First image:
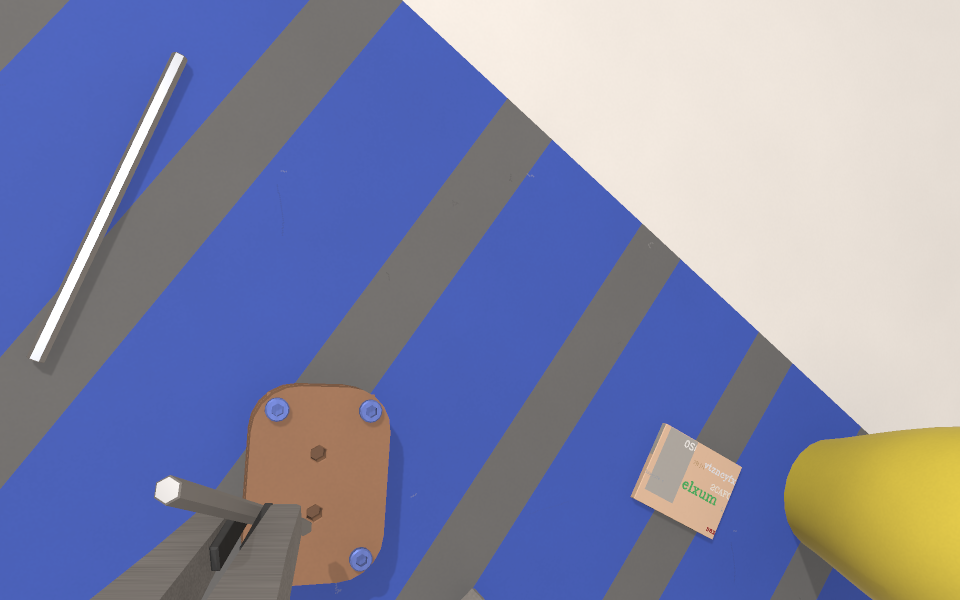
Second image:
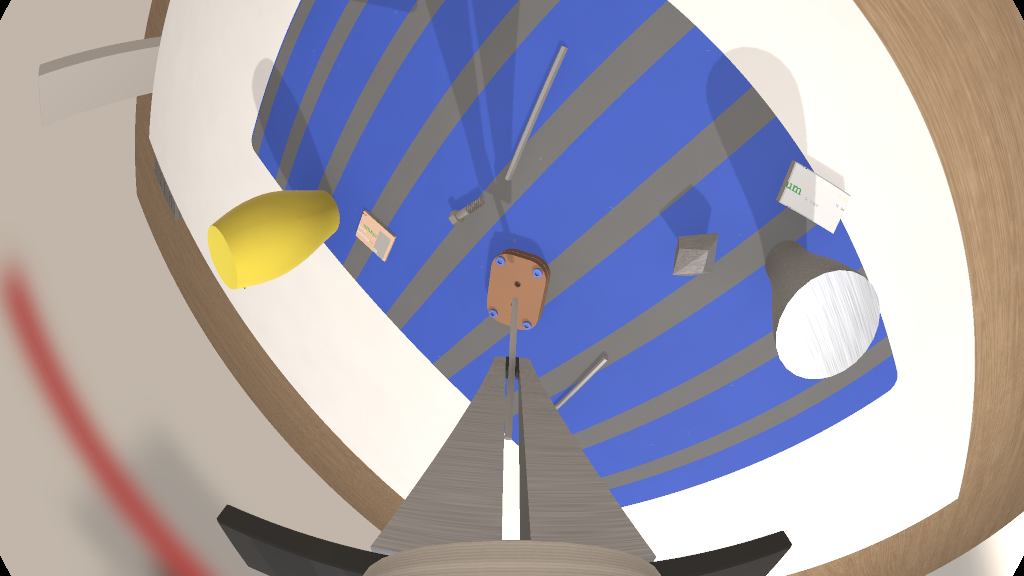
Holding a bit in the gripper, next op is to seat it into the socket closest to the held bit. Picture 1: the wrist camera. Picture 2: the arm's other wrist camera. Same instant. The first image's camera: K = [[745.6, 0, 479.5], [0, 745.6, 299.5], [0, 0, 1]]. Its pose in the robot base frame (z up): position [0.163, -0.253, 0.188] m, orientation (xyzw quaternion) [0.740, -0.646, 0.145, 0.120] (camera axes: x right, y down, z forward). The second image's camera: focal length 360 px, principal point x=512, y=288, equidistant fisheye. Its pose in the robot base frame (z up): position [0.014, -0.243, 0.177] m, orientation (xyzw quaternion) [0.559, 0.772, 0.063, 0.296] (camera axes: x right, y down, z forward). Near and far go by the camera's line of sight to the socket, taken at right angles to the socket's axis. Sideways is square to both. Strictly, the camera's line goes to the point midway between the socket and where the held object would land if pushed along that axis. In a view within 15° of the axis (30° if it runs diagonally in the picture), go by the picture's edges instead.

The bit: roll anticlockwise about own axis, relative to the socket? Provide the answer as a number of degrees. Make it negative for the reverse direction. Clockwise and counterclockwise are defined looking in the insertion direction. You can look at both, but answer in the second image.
0

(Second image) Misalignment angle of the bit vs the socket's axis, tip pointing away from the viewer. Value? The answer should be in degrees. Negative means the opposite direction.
-8

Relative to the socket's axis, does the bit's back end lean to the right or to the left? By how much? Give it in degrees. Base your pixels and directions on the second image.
right, 28 deg

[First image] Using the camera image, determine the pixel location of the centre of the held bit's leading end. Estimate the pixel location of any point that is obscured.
x=304, y=527

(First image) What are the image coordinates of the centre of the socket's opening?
x=314, y=513

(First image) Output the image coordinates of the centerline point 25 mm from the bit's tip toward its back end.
x=274, y=519

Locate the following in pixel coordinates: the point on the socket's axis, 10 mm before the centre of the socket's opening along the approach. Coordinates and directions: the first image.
x=322, y=524

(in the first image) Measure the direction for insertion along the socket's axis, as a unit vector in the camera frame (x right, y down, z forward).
[-0.37, 0.01, 0.93]

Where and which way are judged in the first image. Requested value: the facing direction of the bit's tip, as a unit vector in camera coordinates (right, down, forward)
[0.00, 0.35, 0.94]

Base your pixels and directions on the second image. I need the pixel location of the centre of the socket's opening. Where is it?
x=517, y=284

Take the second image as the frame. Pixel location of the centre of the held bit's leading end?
x=515, y=299

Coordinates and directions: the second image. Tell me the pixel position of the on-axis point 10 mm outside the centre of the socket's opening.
x=510, y=291

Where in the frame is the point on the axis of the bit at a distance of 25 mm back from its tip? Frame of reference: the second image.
x=513, y=338

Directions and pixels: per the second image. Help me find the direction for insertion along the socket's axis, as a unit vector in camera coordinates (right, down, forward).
[0.39, -0.43, 0.82]

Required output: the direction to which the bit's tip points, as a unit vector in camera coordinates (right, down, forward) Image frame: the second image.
[0.04, -0.75, 0.66]

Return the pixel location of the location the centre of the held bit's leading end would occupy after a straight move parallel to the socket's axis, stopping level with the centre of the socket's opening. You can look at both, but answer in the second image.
x=524, y=287

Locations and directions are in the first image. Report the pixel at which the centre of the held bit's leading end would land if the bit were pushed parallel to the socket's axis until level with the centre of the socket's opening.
x=295, y=511
